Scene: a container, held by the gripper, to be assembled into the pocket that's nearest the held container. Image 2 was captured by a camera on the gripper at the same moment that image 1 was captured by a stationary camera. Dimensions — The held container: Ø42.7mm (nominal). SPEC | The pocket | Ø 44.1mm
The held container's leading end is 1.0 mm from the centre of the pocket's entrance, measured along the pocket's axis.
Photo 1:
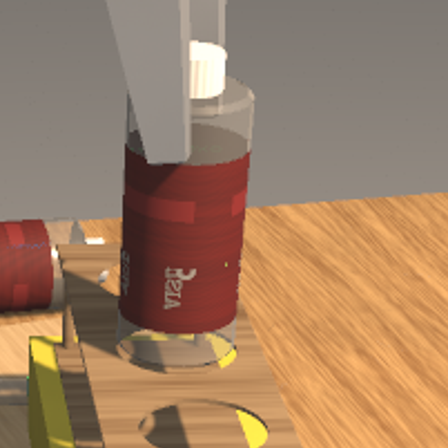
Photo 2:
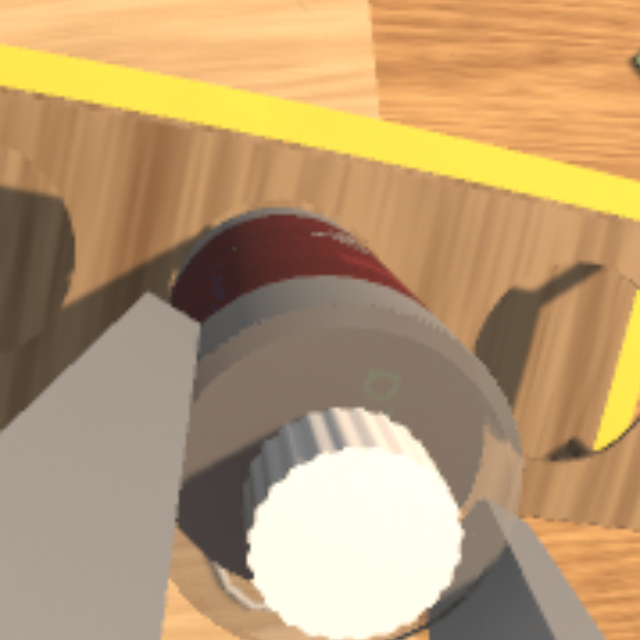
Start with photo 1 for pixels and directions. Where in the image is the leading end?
x=175, y=345

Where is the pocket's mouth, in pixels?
x=176, y=348

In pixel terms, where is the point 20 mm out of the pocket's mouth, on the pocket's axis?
x=180, y=296

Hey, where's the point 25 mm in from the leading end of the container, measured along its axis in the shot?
x=179, y=279

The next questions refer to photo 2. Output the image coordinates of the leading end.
x=277, y=314

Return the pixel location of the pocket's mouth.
x=278, y=310

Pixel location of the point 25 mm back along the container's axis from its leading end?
x=287, y=346

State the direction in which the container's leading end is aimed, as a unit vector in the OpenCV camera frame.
[-0.08, -0.19, 0.98]

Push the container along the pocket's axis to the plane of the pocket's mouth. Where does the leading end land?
x=276, y=313

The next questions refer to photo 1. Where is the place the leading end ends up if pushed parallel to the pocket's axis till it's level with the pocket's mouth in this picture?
x=175, y=347
